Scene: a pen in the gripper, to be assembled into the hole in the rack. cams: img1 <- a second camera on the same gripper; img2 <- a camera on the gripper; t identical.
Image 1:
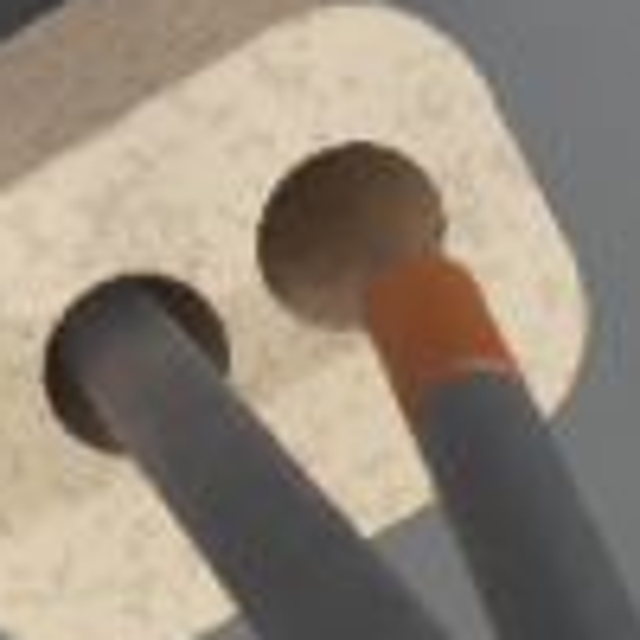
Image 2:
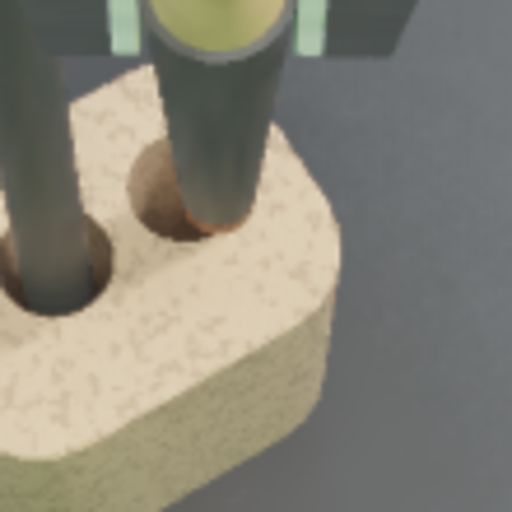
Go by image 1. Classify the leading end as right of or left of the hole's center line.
Right
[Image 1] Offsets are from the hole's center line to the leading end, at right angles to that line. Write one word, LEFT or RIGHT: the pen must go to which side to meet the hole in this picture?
LEFT
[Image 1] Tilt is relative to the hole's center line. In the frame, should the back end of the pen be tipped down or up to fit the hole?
up
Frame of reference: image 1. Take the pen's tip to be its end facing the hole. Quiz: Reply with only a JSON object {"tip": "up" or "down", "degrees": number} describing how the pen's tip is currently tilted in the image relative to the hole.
{"tip": "up", "degrees": 17}
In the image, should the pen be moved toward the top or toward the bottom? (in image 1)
Top
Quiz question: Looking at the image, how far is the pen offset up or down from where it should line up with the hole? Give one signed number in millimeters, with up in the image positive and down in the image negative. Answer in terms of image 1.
-3 mm
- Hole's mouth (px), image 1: (351, 237)
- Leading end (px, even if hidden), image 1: (417, 297)
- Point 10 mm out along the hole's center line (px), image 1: (393, 271)
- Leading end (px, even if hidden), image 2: (218, 199)
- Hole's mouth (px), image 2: (186, 186)
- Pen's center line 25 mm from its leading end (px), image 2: (218, 177)
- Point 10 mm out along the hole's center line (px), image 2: (184, 147)
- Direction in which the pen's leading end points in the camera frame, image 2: [0.00, 0.05, 1.00]
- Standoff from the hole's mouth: 4 mm
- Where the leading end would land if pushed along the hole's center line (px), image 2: (218, 214)
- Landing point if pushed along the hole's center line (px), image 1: (400, 283)
